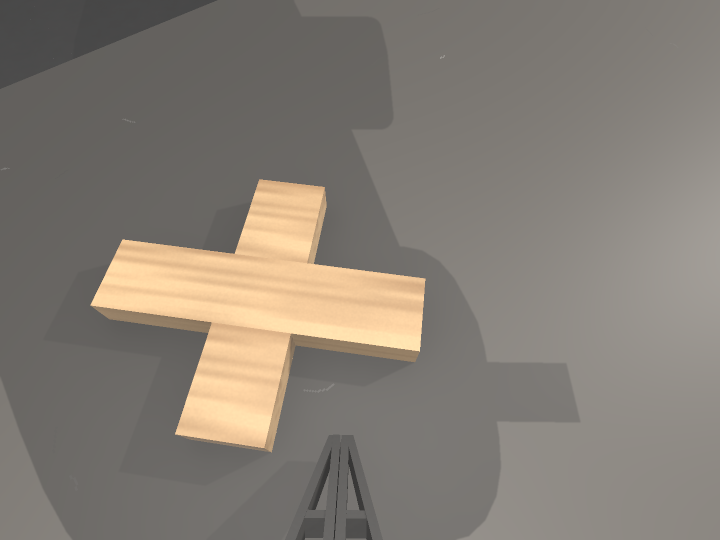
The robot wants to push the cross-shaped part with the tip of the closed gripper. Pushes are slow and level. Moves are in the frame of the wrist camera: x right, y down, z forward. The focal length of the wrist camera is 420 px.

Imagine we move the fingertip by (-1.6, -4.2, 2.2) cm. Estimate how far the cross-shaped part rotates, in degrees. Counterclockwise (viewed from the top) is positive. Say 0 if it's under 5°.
16

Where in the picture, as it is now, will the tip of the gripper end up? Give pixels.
(290, 275)
